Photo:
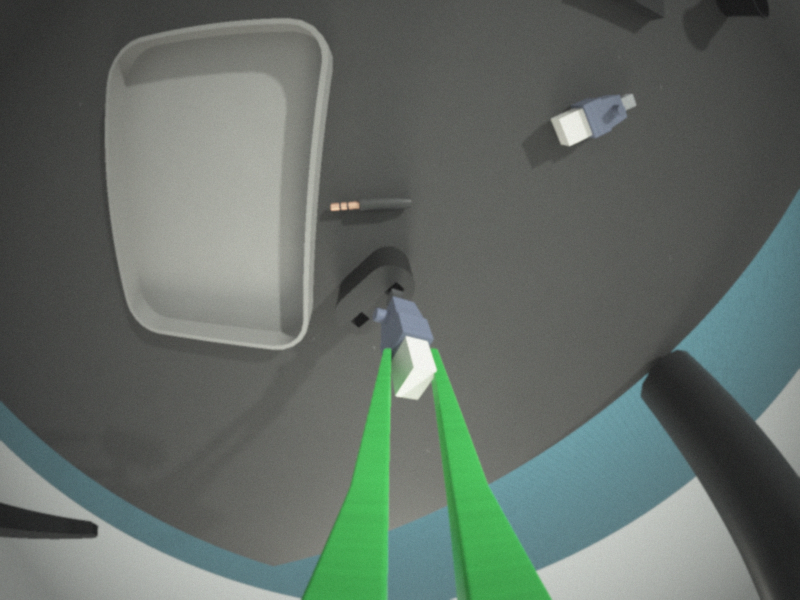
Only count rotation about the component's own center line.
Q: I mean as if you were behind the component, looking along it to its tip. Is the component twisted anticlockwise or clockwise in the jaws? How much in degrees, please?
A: Clockwise, 24 deg

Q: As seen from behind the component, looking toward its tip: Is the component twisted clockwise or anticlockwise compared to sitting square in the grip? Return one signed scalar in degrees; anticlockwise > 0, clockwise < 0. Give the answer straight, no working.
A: -24

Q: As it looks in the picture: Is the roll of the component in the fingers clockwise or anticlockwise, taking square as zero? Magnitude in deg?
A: Clockwise, 24 deg

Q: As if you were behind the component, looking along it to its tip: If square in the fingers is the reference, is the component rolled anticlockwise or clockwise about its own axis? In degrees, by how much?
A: Clockwise, 24 deg
